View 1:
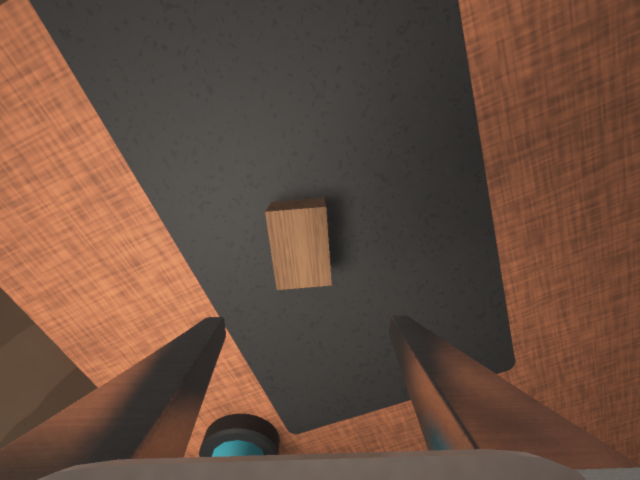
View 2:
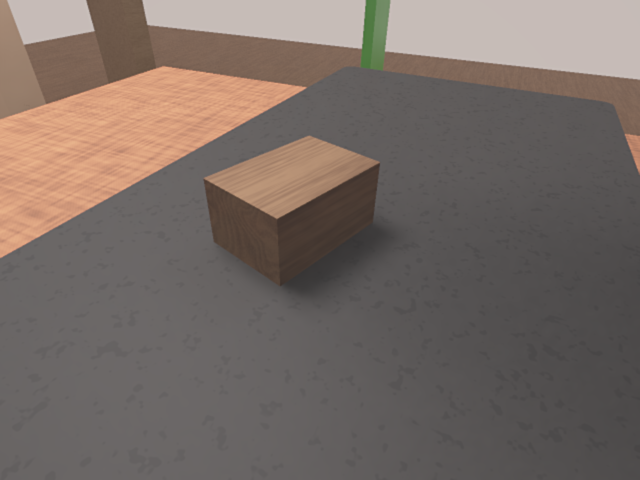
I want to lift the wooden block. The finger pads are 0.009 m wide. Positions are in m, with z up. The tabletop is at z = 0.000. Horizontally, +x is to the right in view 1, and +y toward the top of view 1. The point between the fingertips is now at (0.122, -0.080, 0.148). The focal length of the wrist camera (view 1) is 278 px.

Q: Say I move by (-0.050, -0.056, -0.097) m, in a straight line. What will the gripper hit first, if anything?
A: Nothing
